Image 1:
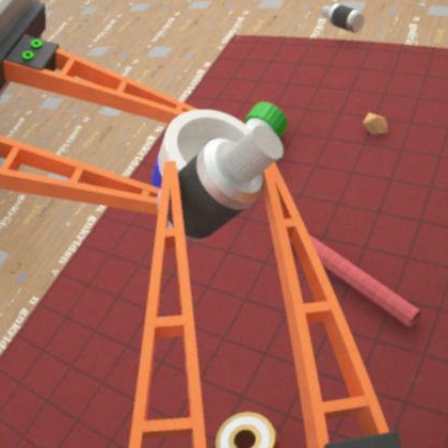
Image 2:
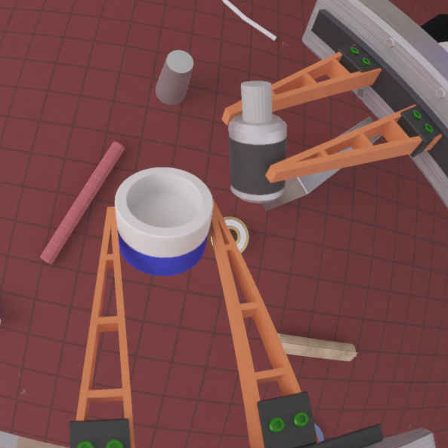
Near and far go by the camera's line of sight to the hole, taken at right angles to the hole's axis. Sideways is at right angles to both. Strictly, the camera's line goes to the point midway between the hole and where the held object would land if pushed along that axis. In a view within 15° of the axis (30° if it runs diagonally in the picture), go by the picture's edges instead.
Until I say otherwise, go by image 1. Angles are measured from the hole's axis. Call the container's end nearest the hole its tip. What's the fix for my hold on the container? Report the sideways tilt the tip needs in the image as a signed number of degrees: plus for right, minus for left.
18°
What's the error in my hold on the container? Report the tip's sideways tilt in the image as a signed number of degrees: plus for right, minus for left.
-18°
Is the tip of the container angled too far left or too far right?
Too far left
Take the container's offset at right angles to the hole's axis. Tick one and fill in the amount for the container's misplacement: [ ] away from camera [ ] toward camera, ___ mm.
Toward camera, 34 mm
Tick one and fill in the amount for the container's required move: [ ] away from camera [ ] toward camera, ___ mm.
Away from camera, 34 mm
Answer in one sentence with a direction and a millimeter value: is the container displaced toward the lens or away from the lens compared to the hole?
It is displaced 34 mm toward the lens.
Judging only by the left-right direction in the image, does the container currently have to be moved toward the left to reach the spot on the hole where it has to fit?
No
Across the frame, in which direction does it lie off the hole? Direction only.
left
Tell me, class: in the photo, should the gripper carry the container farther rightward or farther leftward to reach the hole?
It should carry it farther rightward.
